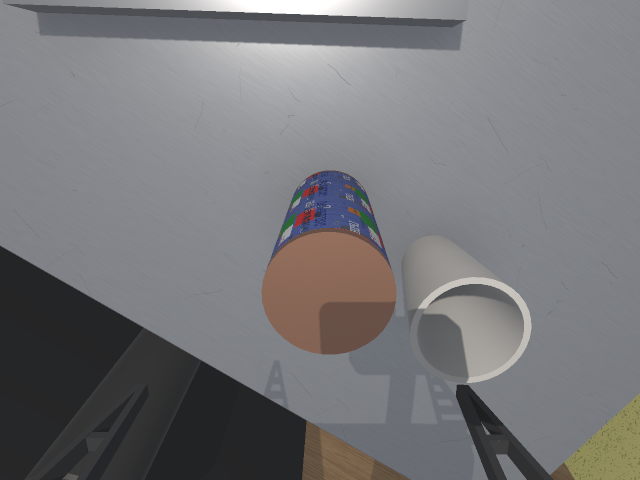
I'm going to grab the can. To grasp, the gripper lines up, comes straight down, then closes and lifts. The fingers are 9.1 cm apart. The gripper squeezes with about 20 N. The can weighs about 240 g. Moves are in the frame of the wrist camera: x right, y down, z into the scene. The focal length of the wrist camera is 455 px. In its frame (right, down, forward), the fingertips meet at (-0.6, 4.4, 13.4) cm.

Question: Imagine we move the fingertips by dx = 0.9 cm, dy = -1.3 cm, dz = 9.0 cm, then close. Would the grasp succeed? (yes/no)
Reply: no

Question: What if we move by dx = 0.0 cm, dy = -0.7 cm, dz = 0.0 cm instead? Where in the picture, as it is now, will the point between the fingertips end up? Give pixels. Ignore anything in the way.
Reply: (300, 366)

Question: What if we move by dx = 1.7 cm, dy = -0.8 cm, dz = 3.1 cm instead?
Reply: (350, 338)

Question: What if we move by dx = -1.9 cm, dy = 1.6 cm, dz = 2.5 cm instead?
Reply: (250, 410)

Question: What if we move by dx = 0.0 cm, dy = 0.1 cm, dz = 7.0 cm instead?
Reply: (307, 339)
